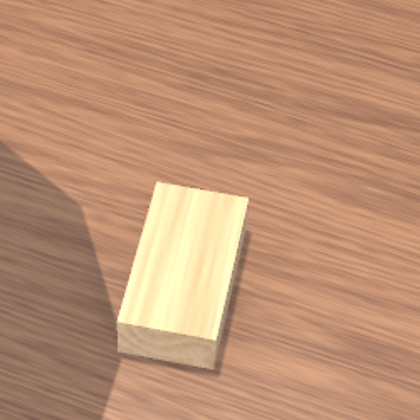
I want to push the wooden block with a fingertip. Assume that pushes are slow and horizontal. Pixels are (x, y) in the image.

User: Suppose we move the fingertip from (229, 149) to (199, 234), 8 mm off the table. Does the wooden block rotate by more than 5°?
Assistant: No.
